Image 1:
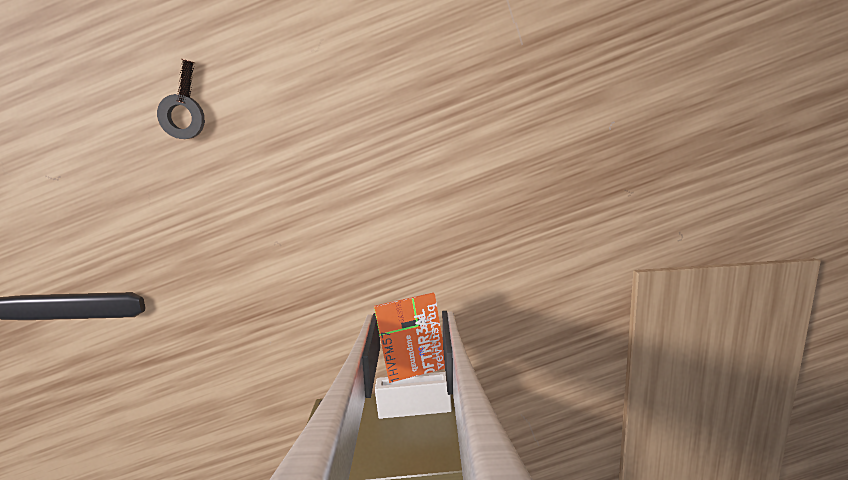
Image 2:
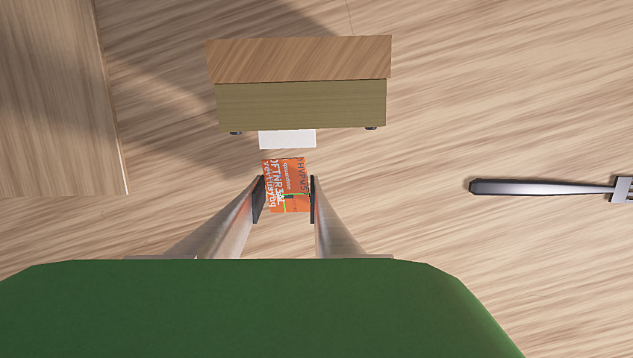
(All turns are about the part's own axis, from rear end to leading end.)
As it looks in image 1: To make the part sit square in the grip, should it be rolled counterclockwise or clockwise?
Clockwise
